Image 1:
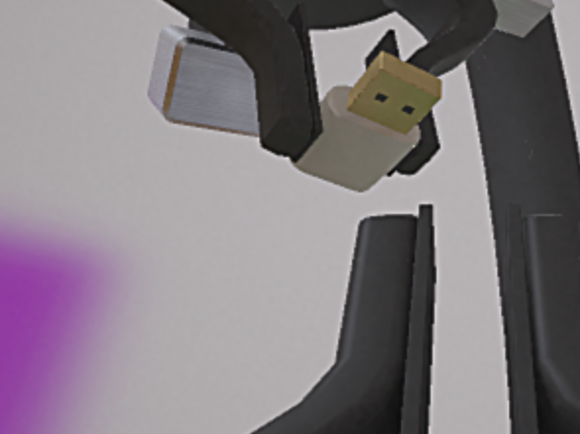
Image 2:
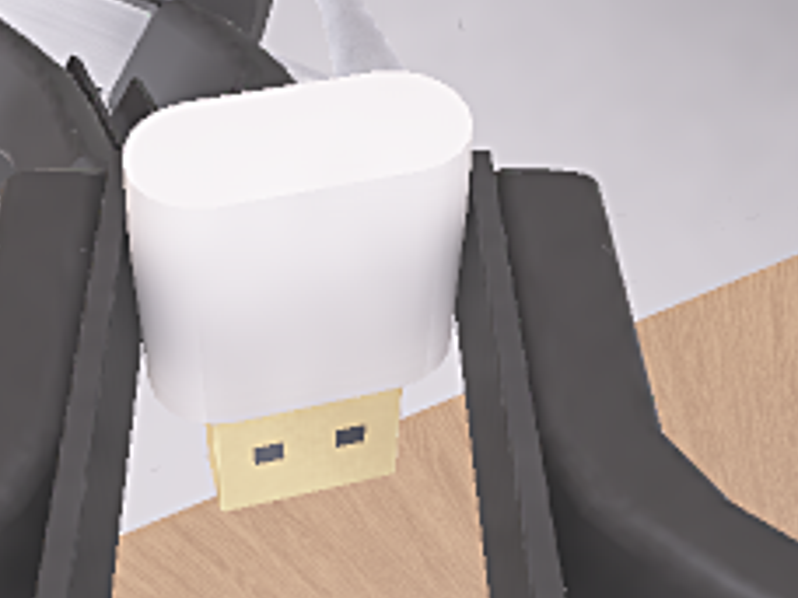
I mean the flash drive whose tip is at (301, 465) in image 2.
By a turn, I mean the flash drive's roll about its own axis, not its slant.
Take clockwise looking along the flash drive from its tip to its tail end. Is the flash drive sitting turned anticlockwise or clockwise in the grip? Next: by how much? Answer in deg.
Clockwise, 14°
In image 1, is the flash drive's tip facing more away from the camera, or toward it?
Toward
